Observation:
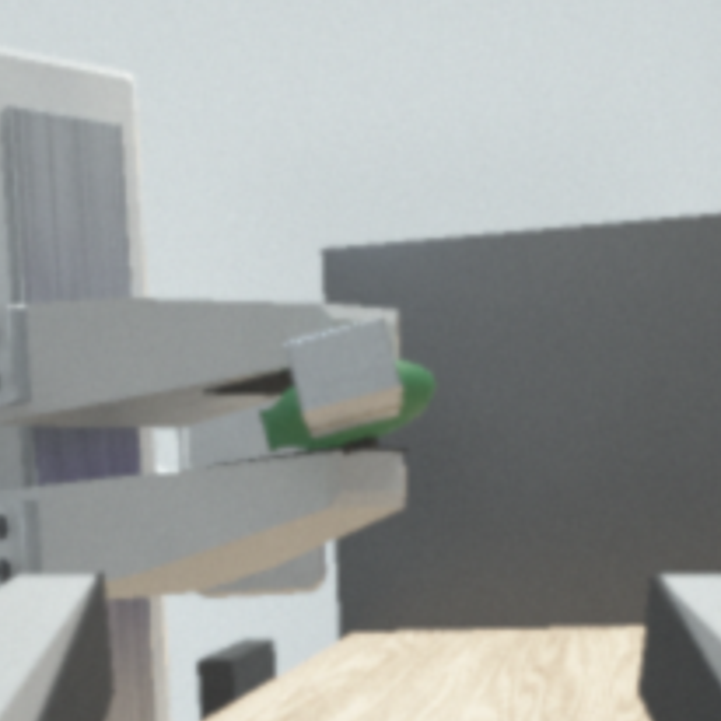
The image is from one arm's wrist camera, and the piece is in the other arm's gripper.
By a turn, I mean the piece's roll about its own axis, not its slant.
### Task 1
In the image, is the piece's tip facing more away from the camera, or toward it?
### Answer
Toward
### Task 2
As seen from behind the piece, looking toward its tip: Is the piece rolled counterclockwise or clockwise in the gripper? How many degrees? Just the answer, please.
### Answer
12.4 degrees clockwise
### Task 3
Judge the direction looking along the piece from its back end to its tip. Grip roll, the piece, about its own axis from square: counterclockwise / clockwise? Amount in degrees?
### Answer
12.4 degrees clockwise
